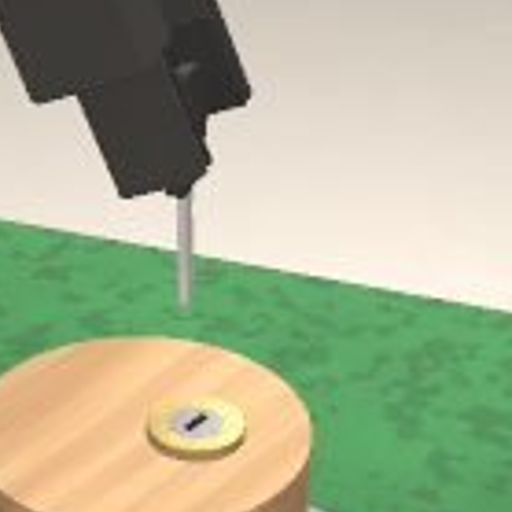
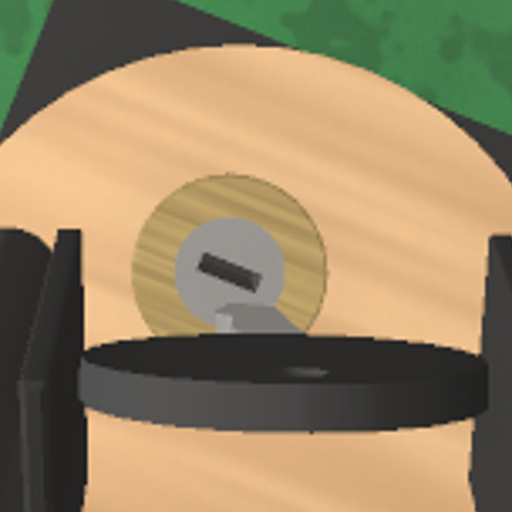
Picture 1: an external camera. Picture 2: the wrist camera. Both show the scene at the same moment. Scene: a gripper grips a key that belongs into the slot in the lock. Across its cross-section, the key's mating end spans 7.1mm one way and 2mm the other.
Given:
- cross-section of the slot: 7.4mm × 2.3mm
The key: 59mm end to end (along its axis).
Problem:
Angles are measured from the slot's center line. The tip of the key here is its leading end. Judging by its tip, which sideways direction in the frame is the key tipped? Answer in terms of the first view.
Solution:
Right

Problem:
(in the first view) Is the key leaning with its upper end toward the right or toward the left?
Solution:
Its upper end is leaning toward the left.

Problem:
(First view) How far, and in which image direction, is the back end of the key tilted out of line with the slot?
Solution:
2° to the left

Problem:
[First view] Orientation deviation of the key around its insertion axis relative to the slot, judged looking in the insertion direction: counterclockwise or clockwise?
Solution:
counterclockwise

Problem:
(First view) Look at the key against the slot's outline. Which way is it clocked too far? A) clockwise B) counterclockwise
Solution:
B

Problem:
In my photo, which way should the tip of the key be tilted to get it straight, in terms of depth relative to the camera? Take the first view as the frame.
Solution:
Toward the camera

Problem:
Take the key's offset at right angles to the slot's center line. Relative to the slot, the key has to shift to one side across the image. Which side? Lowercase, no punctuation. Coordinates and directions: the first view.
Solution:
right

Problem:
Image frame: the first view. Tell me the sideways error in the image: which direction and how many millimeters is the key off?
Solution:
Left, 2.5 mm

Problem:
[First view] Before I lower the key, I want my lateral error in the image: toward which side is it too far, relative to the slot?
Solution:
The left.
